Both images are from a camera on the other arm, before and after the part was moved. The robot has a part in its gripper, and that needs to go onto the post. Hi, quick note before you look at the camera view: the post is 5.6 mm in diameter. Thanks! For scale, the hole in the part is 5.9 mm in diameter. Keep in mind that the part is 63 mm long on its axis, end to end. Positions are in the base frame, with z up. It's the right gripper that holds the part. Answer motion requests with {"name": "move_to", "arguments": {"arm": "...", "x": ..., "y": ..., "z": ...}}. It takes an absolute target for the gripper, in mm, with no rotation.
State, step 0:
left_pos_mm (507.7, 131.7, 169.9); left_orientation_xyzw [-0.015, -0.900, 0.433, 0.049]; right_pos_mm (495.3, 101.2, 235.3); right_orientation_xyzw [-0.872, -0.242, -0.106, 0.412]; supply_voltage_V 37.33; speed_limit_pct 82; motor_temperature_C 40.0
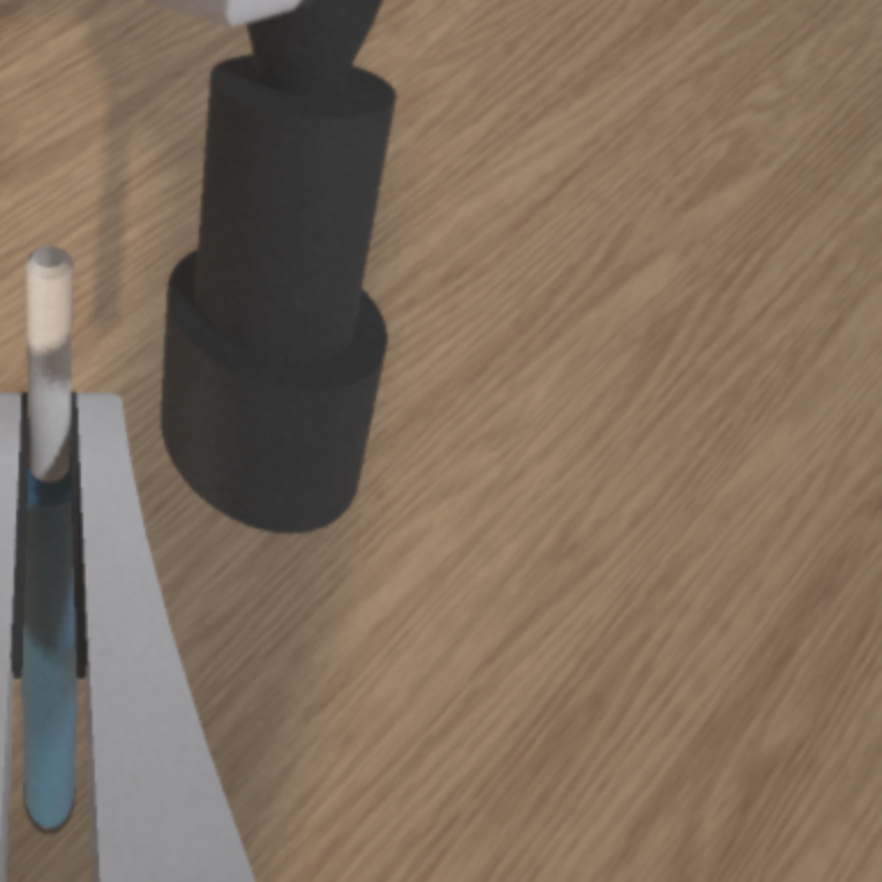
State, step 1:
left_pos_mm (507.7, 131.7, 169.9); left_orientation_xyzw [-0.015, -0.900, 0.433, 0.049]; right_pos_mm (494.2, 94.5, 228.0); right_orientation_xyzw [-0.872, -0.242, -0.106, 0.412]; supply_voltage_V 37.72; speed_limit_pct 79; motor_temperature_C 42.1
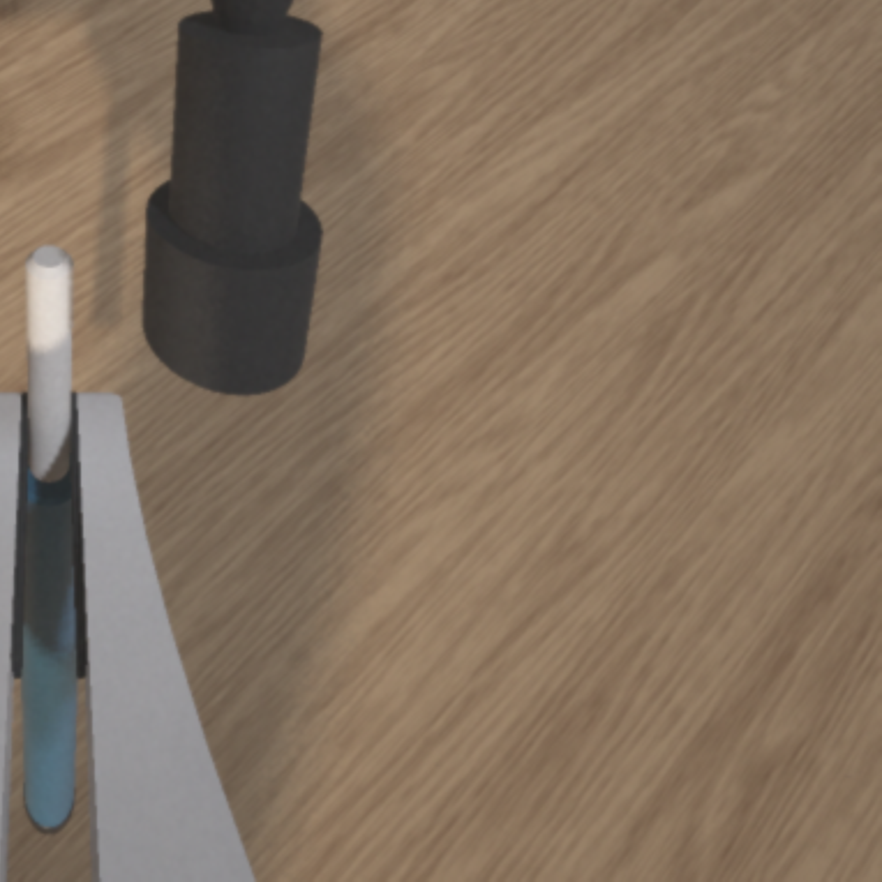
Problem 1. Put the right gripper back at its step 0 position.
{"name": "move_to", "arguments": {"arm": "right", "x": 495.3, "y": 101.2, "z": 235.3}}
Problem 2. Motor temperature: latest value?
42.1 C
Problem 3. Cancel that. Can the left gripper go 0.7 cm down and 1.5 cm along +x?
{"name": "move_to", "arguments": {"arm": "left", "x": 522.7, "y": 131.7, "z": 162.9}}
